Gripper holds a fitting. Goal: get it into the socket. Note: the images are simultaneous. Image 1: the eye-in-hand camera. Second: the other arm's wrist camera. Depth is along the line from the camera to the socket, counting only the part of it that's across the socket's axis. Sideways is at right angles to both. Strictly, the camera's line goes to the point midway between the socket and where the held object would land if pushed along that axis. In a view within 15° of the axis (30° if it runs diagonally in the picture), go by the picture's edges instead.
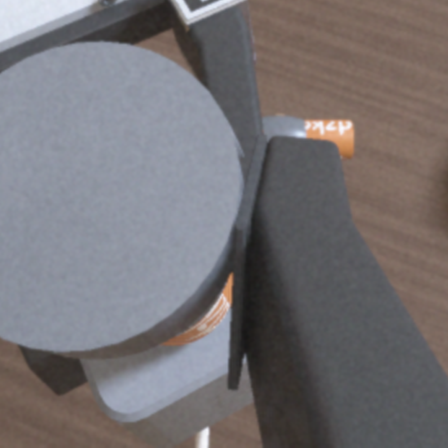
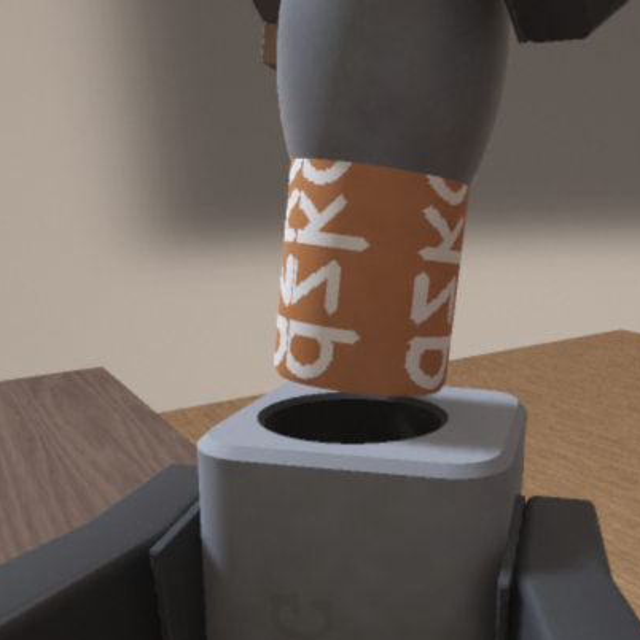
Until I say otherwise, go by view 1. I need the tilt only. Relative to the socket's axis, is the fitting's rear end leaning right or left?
Left
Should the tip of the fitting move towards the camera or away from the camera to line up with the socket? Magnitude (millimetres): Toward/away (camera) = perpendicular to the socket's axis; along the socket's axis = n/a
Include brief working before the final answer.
View 1: tip at (176, 283), socket at (175, 278)
View 2: tip at (360, 379), socket at (354, 415)
Let g be the gap along the axis, d the offset away from view 1's camera, and s the offset to the right in view 1
s ≈ -0.1 mm
In view 1 it looks -0.9 mm out along the axis: 0.29 g + 0.96 d = -0.9
In view 2 it looks 4.6 mm out along the axis: 0.96 g - 0.27 d + 0.08 s = 4.6
Solving: g = 4.2 mm, d = -2.2 mm
Final answer: 2.2 mm away
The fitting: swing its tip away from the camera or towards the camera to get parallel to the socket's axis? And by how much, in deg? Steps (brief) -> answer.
Tip at (176, 283)
50 mm back along its center line: (122, 226)
If it were straight, that would be at (132, 181)
The difference has a component of 35.6 px towards the camera
At about 7.16 px/mm, that's 35.6 / 7.16 = 5.0 mm
Its rear end leans asin(5.0 / 50) = 6° that way, so its tip points away from the camera
Final answer: 6° towards
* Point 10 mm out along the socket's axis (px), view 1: (168, 263)
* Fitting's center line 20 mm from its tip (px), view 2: (377, 222)
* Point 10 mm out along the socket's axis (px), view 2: (355, 337)
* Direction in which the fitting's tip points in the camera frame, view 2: [-0.13, 0.98, 0.17]
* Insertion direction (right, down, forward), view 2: [-0.05, 0.97, 0.26]
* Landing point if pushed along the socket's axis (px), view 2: (360, 410)
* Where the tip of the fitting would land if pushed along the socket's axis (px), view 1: (179, 289)
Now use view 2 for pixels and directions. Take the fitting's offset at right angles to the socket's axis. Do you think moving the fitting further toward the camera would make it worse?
No
